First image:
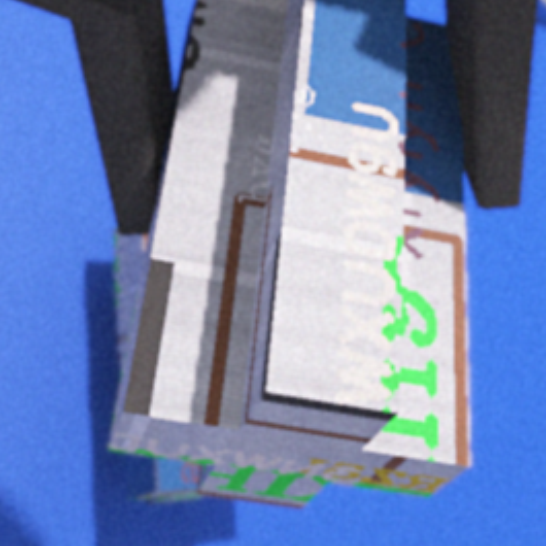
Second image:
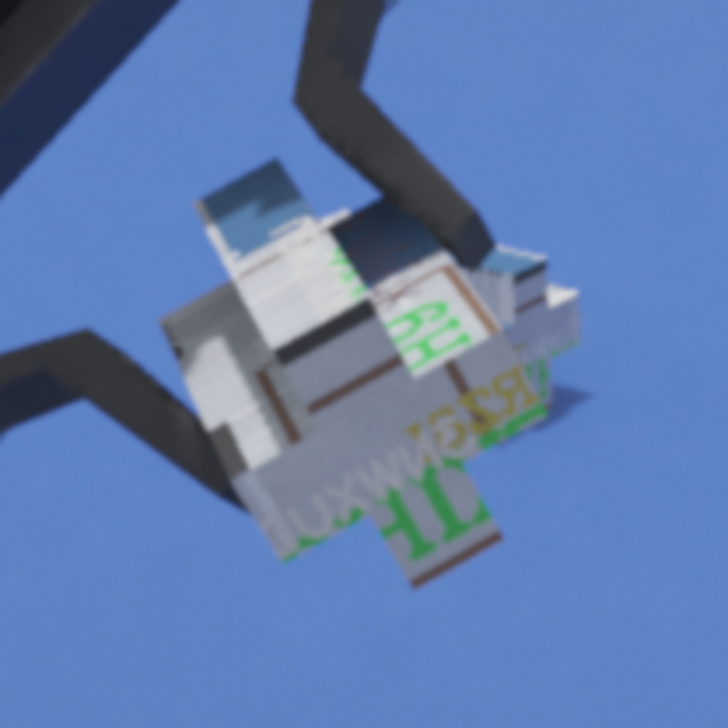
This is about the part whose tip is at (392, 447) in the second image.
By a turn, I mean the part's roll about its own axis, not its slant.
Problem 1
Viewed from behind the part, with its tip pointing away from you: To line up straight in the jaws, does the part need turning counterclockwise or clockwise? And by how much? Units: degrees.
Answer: 17.4° clockwise

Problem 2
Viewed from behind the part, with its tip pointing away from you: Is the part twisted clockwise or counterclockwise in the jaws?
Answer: Counterclockwise
